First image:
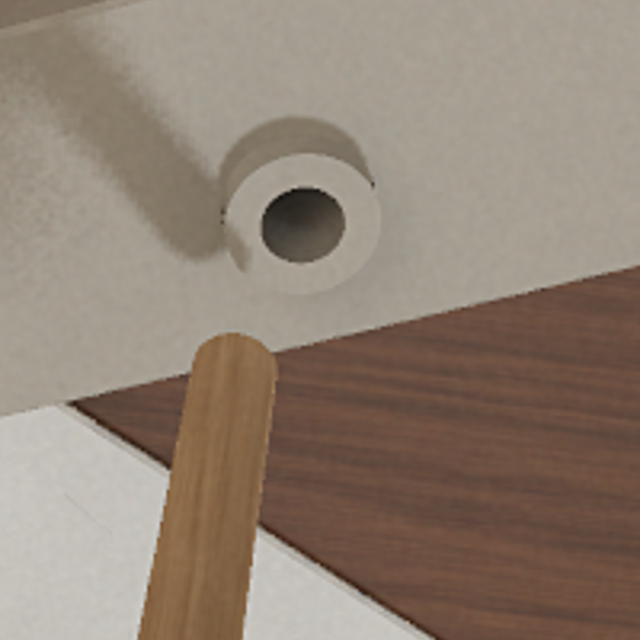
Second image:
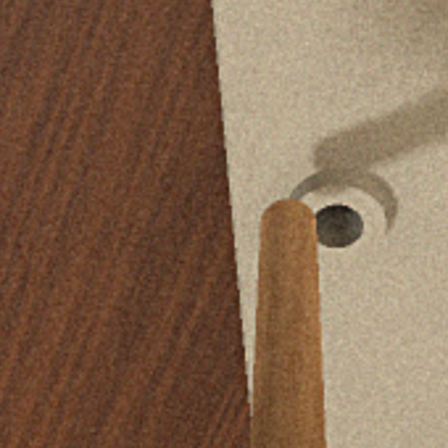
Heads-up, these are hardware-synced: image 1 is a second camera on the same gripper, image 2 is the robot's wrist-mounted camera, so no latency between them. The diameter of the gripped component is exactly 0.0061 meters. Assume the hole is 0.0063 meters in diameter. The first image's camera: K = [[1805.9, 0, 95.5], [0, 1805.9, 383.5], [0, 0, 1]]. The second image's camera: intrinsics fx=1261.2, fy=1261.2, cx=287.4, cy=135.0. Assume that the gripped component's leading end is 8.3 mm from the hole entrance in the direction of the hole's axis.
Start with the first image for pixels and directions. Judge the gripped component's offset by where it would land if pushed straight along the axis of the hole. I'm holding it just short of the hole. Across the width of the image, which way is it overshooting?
To the left.
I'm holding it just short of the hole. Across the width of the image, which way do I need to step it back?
To the right.
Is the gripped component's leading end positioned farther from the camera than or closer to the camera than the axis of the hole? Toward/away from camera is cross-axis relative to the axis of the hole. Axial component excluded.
Farther
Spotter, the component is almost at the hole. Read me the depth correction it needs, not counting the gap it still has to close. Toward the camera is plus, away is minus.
+5.9 mm
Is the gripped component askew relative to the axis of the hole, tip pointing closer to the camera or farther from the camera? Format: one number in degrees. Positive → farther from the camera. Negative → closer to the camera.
0
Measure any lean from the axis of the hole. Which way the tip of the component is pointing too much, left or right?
It points too much to the right.
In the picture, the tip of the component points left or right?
right
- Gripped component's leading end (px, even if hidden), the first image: [235, 364]
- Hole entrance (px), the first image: [302, 225]
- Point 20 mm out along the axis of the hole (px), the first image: [332, 365]
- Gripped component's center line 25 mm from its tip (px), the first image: [198, 586]
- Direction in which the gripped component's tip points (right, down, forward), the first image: [0.15, -0.55, 0.82]
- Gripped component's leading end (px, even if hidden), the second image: [288, 221]
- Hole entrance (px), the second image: [336, 226]
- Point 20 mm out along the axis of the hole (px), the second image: [343, 339]
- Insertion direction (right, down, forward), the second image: [0.00, -0.52, 0.85]
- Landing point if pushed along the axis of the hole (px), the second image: [288, 179]
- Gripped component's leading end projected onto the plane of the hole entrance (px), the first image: [228, 308]
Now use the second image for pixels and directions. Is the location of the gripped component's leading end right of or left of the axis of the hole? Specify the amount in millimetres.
Left, 5.4 mm
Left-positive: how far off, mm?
5.4 mm
